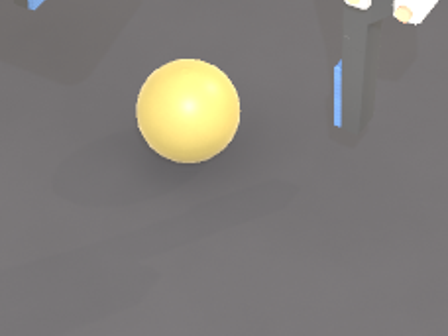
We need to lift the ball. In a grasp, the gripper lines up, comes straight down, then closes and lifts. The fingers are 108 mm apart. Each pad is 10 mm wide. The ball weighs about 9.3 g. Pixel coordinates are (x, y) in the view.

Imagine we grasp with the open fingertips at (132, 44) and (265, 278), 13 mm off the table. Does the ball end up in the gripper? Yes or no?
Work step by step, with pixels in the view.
Way in: clear.
The fingers overlap it by 18 mm from their tips.
Width at the pads: 30 mm
Once gripped, the pads press on it head-on.
Weight: about 9.3 g
Center of mass: (188, 110), 4 mm horizontally from the middle of where it's gripped
The pads can hold that.
Answer: Yes
